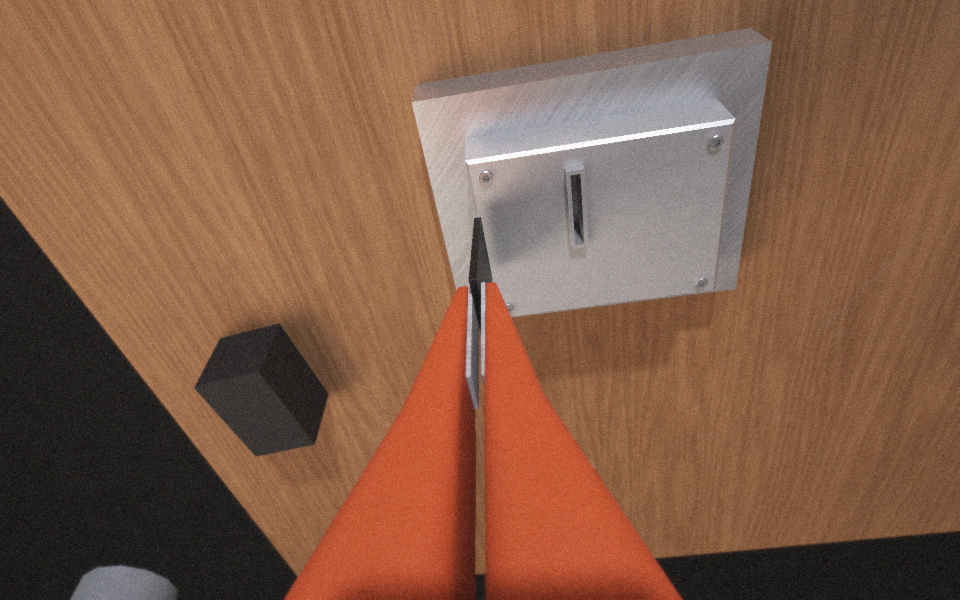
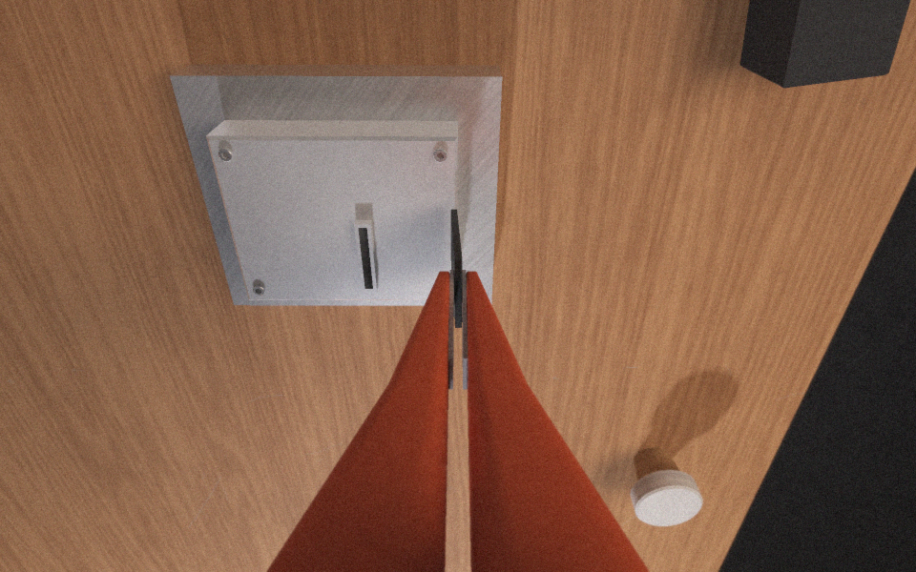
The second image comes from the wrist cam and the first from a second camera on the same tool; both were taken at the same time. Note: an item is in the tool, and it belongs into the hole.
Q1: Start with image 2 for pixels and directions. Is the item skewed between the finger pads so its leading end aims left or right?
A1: left
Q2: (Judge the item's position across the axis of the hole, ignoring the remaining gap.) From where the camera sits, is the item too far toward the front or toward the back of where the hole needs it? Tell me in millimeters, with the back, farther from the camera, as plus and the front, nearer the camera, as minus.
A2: -13.3 mm
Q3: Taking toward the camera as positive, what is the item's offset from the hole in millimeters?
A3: 13.3 mm
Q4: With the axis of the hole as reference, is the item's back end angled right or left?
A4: right
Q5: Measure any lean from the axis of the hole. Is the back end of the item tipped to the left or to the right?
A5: right
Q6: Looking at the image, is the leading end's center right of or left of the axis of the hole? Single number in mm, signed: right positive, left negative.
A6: 28.8
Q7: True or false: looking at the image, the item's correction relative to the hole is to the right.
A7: False
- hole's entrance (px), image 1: [577, 211]
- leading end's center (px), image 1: [483, 249]
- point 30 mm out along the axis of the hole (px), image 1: [593, 267]
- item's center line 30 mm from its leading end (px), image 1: [480, 309]
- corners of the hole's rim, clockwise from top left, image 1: [570, 175], [580, 173], [584, 243], [575, 245]
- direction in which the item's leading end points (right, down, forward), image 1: [0.04, -0.63, 0.78]
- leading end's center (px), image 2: [454, 241]
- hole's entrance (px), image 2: [365, 259]
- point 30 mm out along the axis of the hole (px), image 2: [351, 310]
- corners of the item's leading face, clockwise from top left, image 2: [450, 209], [457, 209], [457, 271], [451, 271]
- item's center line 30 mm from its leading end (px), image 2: [458, 291]
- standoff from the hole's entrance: 1.6 mm
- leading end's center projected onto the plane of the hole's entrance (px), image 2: [454, 239]
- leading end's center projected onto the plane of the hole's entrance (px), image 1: [483, 246]
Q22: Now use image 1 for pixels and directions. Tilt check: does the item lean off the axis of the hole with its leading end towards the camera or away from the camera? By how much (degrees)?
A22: 0.0°
